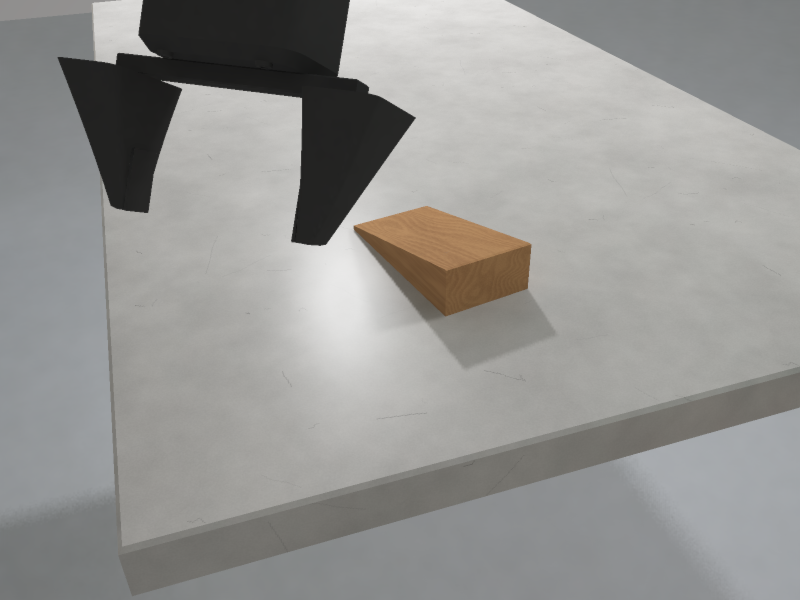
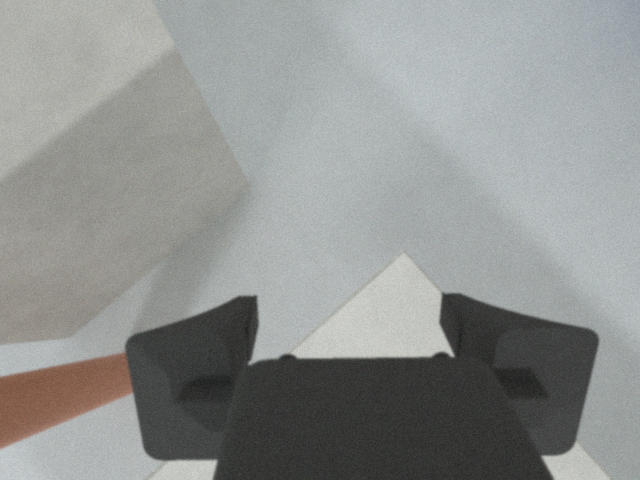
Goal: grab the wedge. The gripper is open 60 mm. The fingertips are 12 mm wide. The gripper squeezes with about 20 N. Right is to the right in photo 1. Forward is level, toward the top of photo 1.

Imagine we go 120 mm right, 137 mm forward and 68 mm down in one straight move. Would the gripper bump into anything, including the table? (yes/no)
no
